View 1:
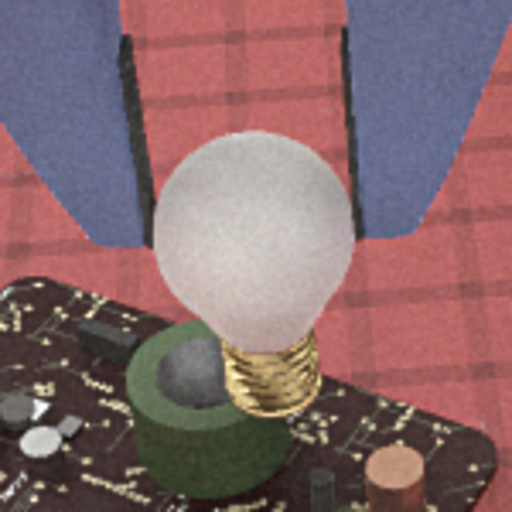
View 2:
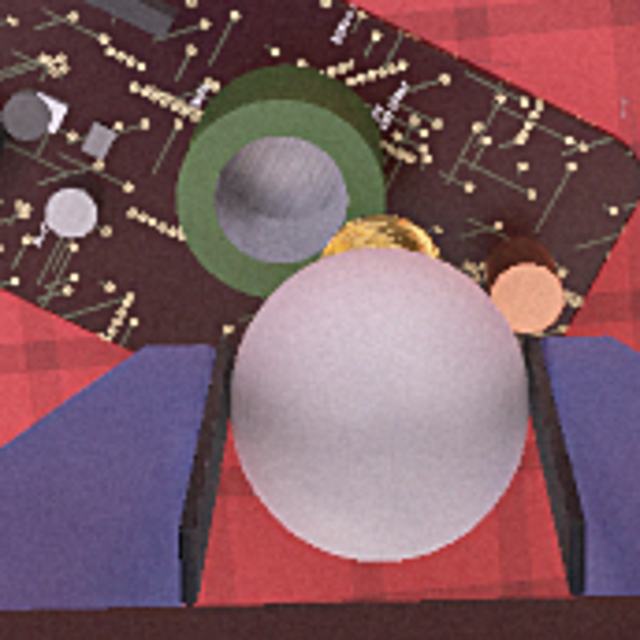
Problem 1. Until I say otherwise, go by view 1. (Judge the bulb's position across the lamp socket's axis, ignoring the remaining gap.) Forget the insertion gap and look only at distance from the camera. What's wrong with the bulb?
Too close to the camera.

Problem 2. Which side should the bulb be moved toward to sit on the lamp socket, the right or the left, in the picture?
left

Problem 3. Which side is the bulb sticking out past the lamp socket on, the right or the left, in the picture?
right

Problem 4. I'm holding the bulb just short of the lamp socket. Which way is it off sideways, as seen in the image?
Right.
